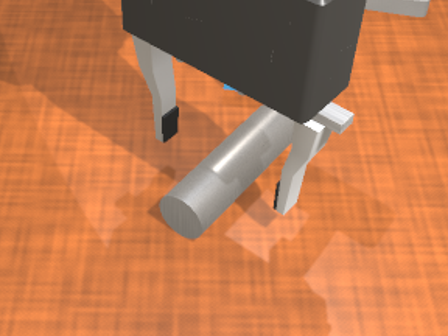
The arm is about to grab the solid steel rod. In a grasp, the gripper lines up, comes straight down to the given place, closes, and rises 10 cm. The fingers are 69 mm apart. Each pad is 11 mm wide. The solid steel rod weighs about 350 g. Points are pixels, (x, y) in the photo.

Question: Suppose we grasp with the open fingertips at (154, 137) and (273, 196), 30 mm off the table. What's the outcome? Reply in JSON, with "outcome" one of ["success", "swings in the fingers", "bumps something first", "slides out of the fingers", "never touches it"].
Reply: {"outcome": "never touches it"}
